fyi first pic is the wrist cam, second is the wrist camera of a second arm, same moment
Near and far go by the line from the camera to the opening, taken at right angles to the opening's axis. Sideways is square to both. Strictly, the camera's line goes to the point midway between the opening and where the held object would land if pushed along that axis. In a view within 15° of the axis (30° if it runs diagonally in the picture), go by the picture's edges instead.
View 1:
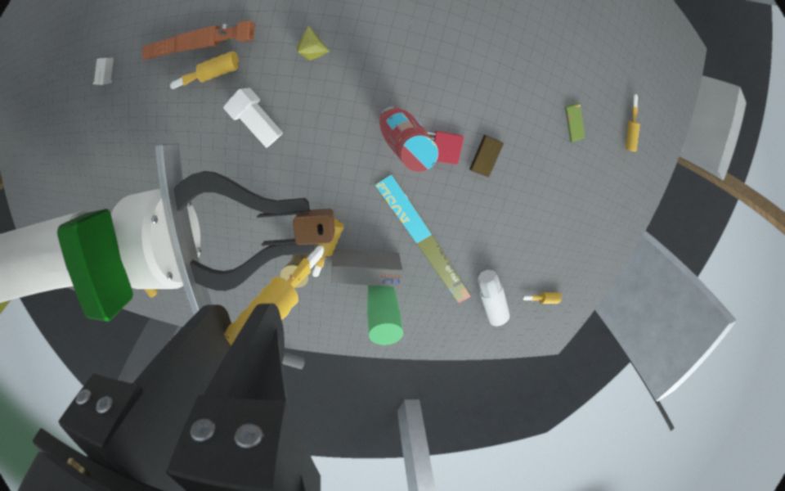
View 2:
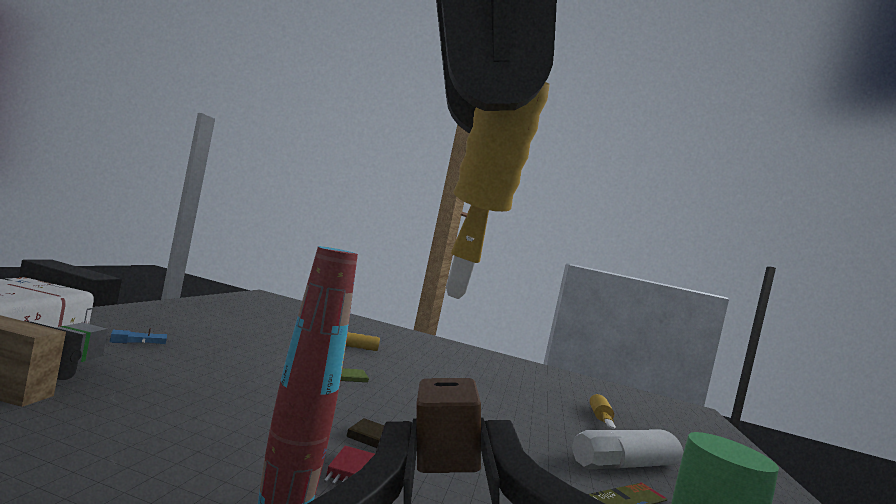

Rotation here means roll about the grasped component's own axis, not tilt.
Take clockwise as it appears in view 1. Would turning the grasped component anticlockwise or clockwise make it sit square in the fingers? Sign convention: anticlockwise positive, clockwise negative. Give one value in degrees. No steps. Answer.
10
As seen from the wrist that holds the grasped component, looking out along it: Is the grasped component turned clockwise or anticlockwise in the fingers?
Clockwise
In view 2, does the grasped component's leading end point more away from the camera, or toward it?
Away
